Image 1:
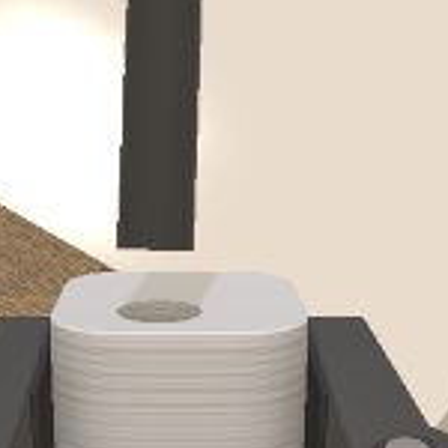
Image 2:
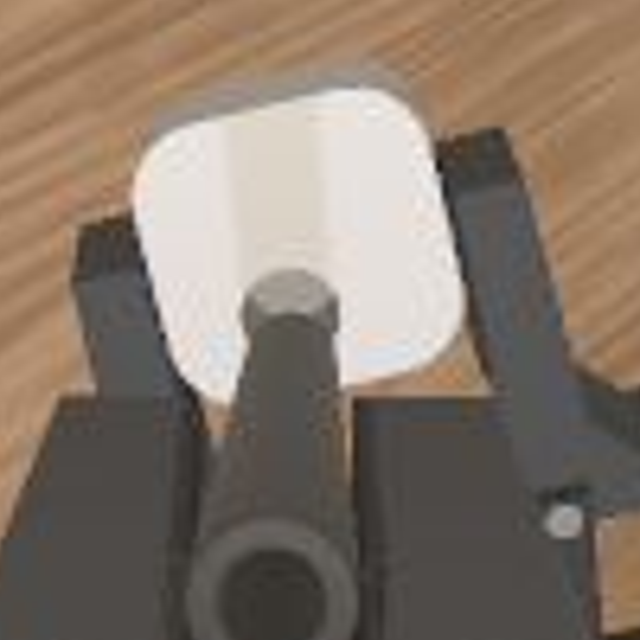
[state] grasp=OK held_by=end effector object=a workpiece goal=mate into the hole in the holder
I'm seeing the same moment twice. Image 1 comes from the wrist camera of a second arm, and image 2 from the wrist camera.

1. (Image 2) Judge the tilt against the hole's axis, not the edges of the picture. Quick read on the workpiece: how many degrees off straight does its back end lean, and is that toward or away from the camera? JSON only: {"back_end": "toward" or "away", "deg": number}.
{"back_end": "toward", "deg": 11.5}
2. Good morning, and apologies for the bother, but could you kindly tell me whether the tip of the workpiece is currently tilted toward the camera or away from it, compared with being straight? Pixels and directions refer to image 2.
Away
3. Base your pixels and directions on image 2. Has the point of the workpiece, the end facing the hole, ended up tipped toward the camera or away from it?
Away from it
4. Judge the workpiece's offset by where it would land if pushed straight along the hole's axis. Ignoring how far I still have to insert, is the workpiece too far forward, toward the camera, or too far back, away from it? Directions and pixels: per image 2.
It's too far back.
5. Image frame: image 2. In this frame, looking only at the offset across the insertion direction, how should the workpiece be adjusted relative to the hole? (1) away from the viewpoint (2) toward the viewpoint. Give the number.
2
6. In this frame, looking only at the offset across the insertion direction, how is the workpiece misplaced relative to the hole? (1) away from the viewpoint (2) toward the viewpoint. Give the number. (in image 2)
1
